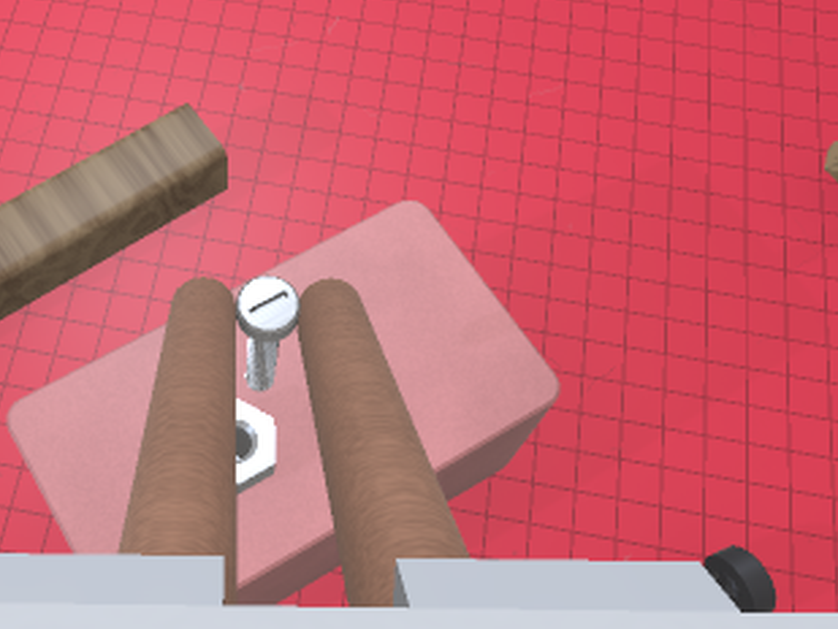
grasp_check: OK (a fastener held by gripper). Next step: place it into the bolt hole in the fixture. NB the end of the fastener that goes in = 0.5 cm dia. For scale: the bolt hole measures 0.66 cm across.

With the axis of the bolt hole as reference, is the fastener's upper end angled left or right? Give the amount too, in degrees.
1° right

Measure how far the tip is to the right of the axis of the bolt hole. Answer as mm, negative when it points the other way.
4.0

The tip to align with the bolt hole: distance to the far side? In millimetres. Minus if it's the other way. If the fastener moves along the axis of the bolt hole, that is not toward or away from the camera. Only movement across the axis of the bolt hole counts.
-6.1

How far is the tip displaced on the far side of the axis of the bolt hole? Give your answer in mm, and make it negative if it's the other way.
6.1
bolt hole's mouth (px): (234, 440)
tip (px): (259, 378)
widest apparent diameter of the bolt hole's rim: 36 px
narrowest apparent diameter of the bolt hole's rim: 34 px
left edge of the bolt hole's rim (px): (216, 439)
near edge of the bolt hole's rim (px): (233, 457)
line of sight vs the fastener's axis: 21°
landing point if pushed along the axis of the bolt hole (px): (257, 411)
